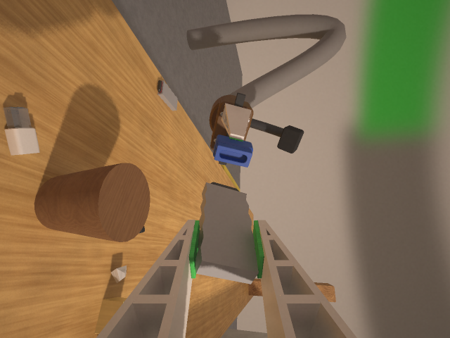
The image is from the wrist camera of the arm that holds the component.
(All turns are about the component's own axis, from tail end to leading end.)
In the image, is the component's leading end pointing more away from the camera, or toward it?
Away

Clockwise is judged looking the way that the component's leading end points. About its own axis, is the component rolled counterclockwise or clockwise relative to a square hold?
Clockwise

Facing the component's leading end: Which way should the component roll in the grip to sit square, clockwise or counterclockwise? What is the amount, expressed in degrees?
20 degrees clockwise
